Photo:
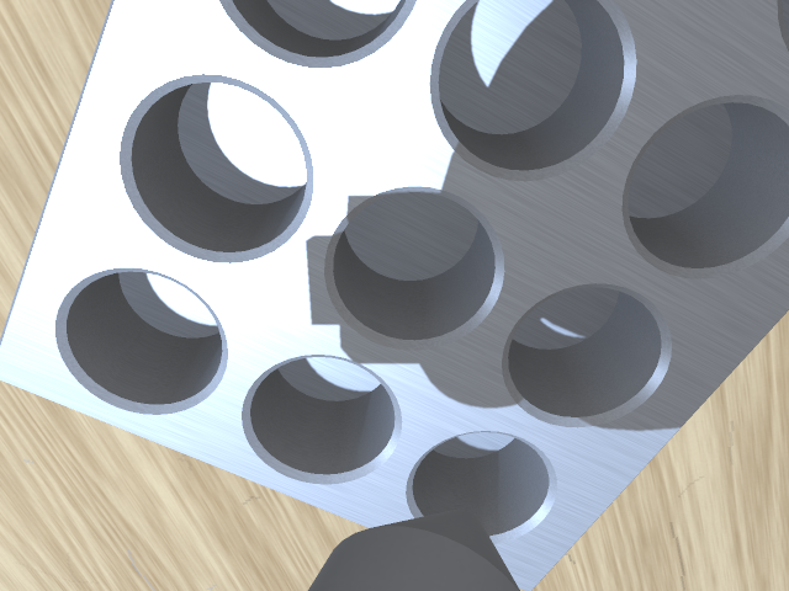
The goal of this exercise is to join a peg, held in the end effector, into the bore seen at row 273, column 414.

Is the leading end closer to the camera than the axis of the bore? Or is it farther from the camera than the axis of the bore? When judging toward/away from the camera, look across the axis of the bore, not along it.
farther
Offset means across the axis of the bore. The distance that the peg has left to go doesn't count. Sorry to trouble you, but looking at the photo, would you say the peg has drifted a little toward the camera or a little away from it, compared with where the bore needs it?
away
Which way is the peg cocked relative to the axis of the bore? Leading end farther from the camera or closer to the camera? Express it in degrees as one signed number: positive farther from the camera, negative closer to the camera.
5
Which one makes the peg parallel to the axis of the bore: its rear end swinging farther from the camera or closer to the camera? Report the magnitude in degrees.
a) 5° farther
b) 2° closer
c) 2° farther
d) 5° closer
a
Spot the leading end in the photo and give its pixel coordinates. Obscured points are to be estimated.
[463, 526]
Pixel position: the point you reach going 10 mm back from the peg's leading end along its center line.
[442, 579]
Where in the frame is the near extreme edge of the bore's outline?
[405, 195]
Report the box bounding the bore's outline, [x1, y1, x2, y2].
[332, 195, 496, 343]
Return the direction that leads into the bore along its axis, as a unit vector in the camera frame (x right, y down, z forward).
[0.00, -0.45, 0.90]
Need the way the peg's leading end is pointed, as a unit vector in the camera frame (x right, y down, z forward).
[0.36, -0.38, 0.85]
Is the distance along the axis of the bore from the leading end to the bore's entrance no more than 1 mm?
no
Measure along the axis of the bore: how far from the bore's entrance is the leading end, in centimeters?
3.68 cm
